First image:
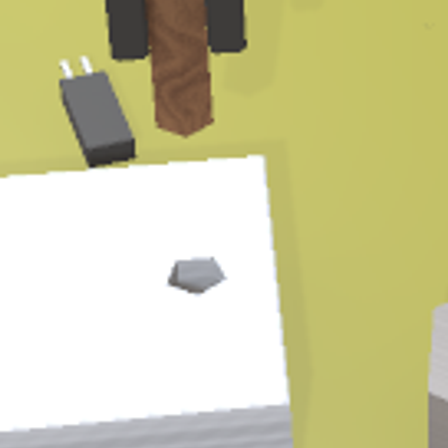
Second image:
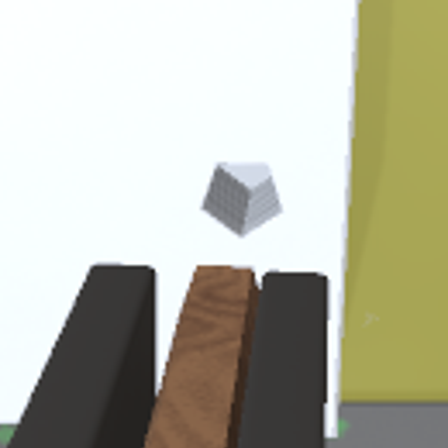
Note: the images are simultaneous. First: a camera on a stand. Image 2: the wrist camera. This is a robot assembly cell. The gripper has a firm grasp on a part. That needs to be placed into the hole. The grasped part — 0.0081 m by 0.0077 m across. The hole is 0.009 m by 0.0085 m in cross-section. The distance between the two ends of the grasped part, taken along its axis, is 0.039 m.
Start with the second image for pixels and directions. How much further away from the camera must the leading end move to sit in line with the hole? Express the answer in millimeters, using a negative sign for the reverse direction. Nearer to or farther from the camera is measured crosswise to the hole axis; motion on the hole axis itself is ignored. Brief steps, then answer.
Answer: The second image: leading end at (224, 299), hole at (242, 198)
The first image: leading end at (184, 121), hole at (196, 274)
Let g be the gap along the axis, d the offset away from the second image's camera, and s the offset to the right in the second image
s ≈ 0.2 mm
In the second image it looks 9.4 mm out along the axis: 0.32 g + 0.95 d = 9.4
In the first image it looks 21.9 mm out along the axis: 0.76 g - 0.63 d - 0.11 s = 21.9
Solving: g = 29.0 mm, d = 0.1 mm
So: -0.1
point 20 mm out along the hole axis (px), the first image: (187, 169)
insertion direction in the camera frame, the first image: [-0.04, 0.81, 0.59]
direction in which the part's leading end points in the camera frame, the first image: [-0.04, 0.81, 0.59]
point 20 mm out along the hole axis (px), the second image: (229, 261)
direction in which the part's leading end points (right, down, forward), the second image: [0.00, -0.37, 0.93]
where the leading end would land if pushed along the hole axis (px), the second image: (244, 200)
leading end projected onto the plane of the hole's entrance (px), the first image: (197, 275)
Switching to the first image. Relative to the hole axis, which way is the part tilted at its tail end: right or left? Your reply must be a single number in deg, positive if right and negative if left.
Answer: 0
